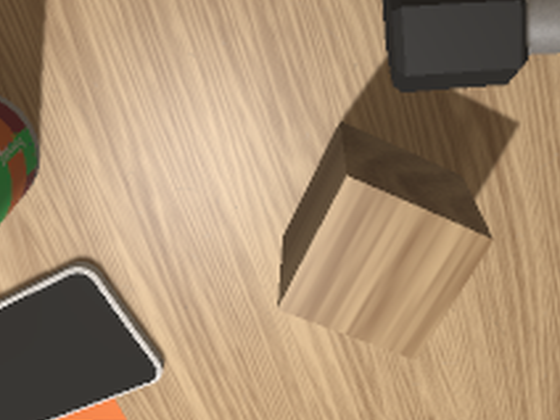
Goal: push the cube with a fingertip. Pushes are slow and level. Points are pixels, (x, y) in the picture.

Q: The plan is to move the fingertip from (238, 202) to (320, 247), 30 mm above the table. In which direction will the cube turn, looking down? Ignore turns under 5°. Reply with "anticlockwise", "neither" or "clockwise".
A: anticlockwise
